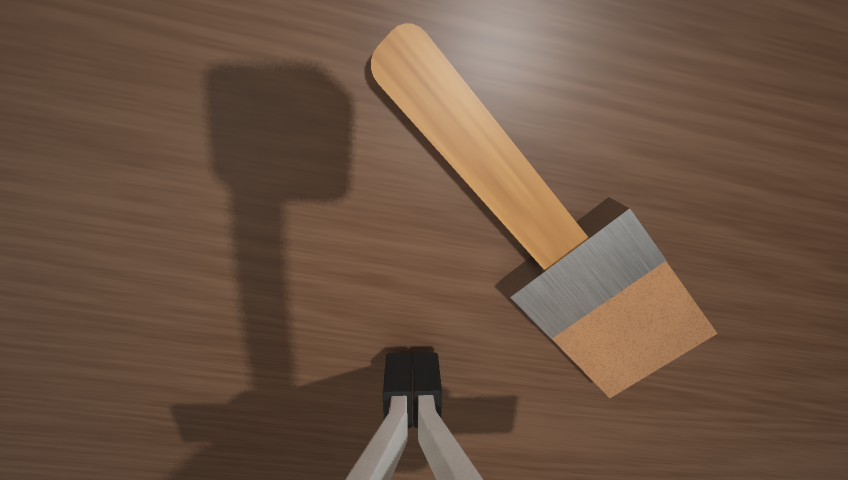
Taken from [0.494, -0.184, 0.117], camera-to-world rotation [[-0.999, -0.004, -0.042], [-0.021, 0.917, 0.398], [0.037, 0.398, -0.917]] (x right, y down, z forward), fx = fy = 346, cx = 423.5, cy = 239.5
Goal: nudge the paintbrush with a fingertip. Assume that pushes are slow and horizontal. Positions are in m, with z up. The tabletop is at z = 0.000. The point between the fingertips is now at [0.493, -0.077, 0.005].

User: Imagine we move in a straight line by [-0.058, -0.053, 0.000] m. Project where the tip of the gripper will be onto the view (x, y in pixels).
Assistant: [570, 255]

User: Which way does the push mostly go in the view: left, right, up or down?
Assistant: right

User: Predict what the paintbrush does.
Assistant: It slides along with almost no turn.

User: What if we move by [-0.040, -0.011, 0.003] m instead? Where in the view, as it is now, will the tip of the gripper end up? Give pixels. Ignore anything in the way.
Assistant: [512, 352]

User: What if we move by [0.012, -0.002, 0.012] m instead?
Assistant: [382, 389]
